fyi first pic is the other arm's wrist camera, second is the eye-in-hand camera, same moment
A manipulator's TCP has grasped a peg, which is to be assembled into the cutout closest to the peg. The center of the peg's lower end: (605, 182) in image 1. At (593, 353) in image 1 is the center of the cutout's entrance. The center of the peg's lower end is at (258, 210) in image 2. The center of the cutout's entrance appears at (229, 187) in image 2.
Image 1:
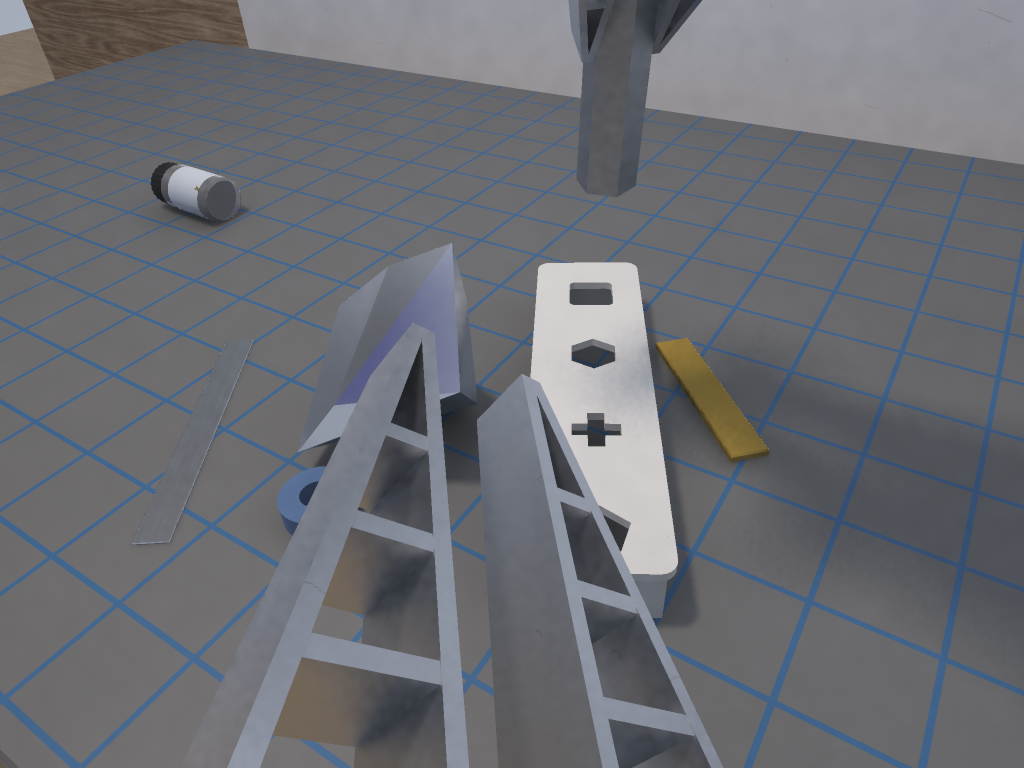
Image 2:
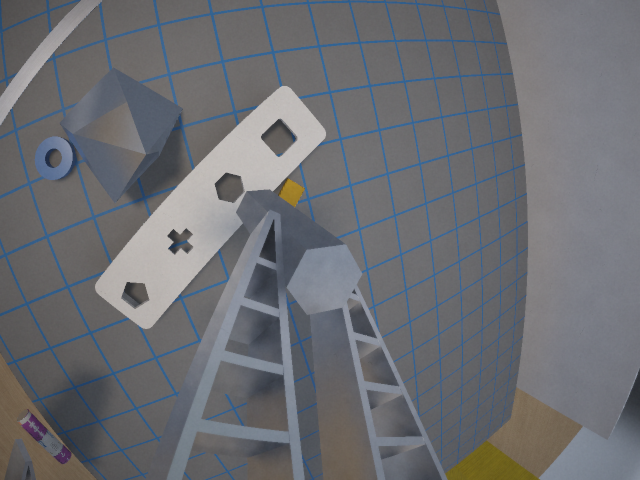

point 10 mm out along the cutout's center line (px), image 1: (593, 335)
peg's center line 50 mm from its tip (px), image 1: (617, 51)
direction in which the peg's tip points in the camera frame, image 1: [0.01, 0.71, 0.70]
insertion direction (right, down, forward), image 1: [0.04, 0.78, 0.62]
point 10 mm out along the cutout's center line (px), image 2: (232, 188)
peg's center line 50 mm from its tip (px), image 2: (288, 241)
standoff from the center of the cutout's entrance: 87 mm
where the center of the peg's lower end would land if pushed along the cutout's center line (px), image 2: (227, 194)
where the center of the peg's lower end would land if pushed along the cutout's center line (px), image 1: (598, 359)
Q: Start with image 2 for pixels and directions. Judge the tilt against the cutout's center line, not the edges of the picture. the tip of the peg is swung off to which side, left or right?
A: right
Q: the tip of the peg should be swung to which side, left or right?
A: left
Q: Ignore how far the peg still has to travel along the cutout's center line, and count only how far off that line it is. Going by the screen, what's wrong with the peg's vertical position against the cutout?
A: It's low
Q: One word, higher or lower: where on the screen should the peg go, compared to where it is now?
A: higher
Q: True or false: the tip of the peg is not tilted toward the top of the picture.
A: False
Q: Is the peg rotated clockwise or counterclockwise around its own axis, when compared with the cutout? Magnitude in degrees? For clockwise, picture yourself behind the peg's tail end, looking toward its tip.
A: counterclockwise, 19°
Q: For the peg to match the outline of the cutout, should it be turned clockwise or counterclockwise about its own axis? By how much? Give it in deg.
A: clockwise, 19°
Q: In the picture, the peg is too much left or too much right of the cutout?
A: Too much left
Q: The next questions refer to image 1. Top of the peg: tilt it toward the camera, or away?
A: Away
